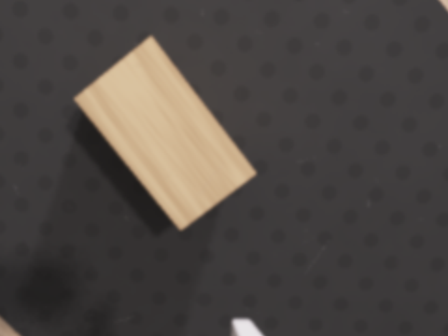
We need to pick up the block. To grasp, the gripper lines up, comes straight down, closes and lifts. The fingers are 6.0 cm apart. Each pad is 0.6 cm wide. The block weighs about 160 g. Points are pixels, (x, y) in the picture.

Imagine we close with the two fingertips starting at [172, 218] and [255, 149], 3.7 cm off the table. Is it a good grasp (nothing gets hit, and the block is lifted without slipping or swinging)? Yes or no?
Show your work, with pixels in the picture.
Way in: clear.
The fingers overlap it by 2.8 cm from their tips.
Width at the pads: 4.7 cm
Once gripped, the pads press on it head-on.
Weight: about 160 g
Center of mass: [164, 129], 4.2 cm horizontally from the middle of where it's gripped
The pads can hold that.
Answer: Yes
